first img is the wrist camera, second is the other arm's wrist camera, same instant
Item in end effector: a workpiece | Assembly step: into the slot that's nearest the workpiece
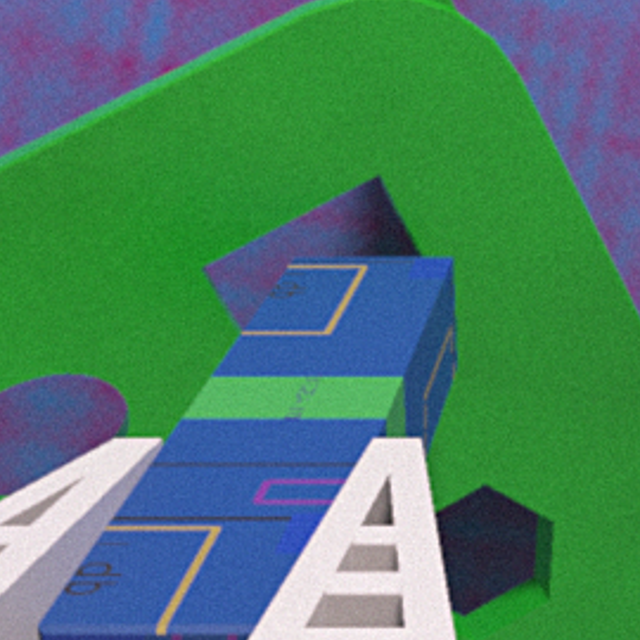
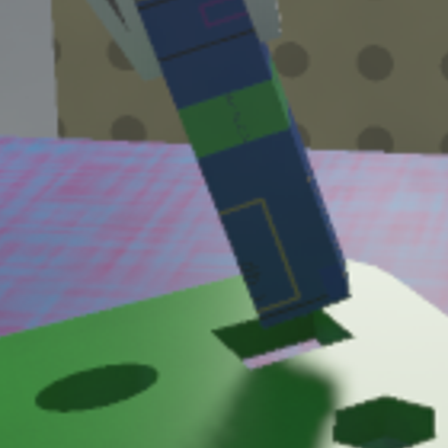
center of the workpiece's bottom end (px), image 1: (377, 311)
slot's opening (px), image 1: (328, 288)
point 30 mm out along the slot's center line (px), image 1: (367, 362)
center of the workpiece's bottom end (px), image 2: (306, 296)
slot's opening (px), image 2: (283, 334)
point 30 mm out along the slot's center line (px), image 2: (279, 169)
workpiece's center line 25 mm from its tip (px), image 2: (259, 171)
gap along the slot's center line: 7.2 mm
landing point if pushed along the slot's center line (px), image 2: (306, 335)
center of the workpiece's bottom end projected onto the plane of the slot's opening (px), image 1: (367, 295)

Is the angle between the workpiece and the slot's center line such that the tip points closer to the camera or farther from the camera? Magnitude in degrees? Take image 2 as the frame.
5° farther

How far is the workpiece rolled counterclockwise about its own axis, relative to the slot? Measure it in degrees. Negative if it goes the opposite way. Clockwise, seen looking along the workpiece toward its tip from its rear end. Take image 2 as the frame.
-25

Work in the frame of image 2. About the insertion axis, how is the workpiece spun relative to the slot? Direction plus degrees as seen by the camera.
CW 25°

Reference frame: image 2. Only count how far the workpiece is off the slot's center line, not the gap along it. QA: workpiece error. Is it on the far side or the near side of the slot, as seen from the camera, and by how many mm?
Near side, 1.0 mm

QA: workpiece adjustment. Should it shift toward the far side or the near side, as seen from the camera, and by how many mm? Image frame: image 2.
Far side, 1.0 mm

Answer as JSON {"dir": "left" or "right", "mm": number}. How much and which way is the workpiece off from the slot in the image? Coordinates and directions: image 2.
{"dir": "right", "mm": 4.0}

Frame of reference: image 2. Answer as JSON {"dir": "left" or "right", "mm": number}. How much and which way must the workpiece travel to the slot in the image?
{"dir": "left", "mm": 4.0}

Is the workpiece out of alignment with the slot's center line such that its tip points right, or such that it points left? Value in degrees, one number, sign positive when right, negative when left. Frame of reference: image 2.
17

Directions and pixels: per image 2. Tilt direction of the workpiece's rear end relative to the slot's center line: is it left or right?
left

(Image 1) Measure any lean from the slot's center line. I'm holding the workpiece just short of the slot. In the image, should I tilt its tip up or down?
Down

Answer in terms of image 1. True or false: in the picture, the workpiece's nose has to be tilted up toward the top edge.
False
